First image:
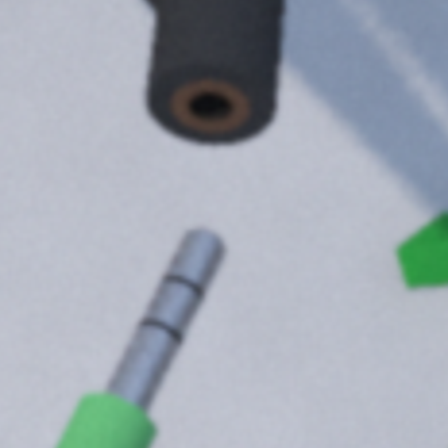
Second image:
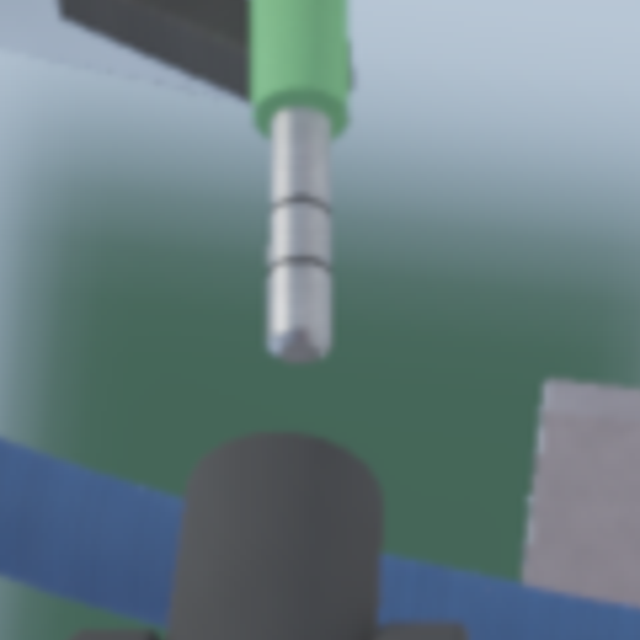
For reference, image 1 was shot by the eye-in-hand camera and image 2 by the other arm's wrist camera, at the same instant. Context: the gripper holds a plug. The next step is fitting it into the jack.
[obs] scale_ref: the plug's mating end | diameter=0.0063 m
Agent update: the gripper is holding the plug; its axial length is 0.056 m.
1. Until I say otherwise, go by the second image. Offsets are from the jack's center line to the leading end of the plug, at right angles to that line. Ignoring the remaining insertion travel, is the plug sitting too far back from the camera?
Yes.

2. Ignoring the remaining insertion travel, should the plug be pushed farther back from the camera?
No.

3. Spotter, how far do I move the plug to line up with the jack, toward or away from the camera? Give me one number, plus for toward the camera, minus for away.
+1.5 mm

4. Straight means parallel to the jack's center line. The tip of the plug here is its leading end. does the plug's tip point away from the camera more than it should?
yes

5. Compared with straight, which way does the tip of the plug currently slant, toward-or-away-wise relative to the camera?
Away from the camera

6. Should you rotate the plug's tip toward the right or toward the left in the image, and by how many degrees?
Toward the left, 4°

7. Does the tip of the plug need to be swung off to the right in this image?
No.
